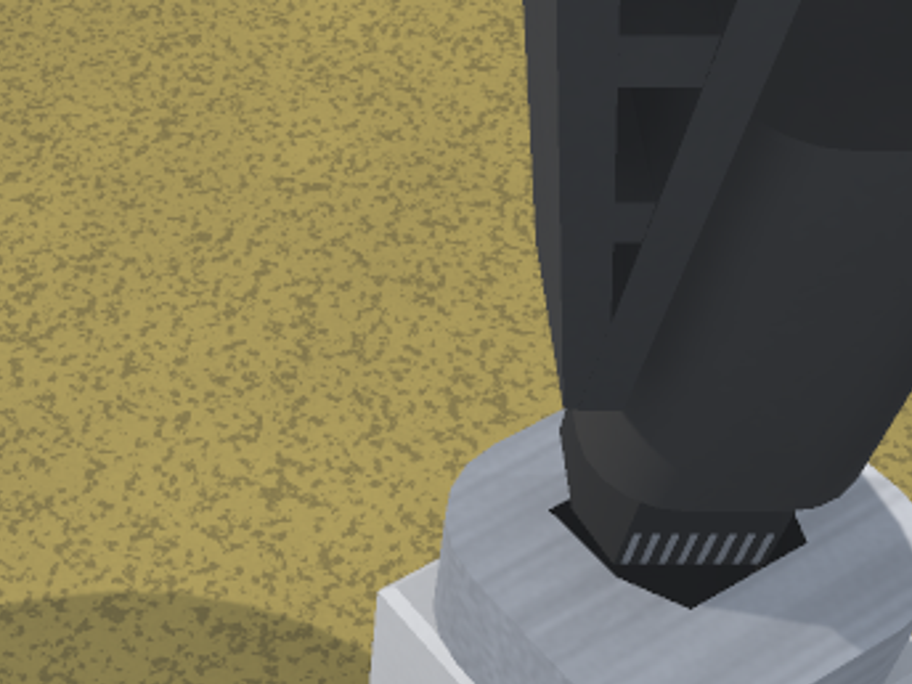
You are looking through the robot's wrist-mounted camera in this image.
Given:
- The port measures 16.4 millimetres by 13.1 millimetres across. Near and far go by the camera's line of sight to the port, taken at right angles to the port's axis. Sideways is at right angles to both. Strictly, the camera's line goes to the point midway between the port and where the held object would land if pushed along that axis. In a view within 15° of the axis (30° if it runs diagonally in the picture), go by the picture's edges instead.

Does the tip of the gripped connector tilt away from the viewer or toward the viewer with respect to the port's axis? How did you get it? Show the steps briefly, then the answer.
Tip at (673, 497)
30 mm back along its center line: (816, 188)
If it were straight, that would be at (780, 159)
The difference has a component of 18.3 px toward the viewer
At about 10.81 px/mm, that's 18.3 / 10.81 = 1.7 mm
Its top leans asin(1.7 / 30) = 3° that way, so its tip points away from the viewer
Answer: Away
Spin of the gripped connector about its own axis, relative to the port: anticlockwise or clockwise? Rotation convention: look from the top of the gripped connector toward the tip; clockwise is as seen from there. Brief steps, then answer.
Across its tip, its midline runs from (568, 497) to (778, 497)
Matched to the port, that would run from (591, 541) to (753, 453)
So it's rolled about 31° clockwise
Answer: Clockwise
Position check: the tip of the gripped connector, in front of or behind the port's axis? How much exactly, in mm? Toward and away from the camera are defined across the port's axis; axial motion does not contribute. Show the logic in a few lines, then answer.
Tip at (673, 497), port at (688, 519)
Gap along the axis ≈ 3.3 mm
Pushed straight in, it lands at (664, 525)
Its miss has a component of 12.4 px toward the viewer
Scale that way ≈ 9.9 px/mm
Offset = 12.4 / 9.9 = 1.3 mm
Answer: In front, 1.3 mm
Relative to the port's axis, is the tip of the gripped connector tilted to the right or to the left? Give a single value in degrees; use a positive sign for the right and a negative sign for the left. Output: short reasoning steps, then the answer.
Tip at (673, 497)
30 mm back along its center line: (816, 188)
If it were straight, that would be at (780, 159)
The difference has a component of 43.6 px to the right
At about 18.01 px/mm, that's 43.6 / 18.01 = 2.4 mm
Its top leans asin(2.4 / 30) = 5° that way, so its tip points to the left
Answer: -5
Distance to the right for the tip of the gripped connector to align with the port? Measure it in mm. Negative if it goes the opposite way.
1.5
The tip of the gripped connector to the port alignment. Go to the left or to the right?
Right
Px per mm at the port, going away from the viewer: 9.9
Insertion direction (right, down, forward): [0.05, 0.59, 0.81]
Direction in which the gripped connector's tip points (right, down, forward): [0.00, 0.52, 0.86]
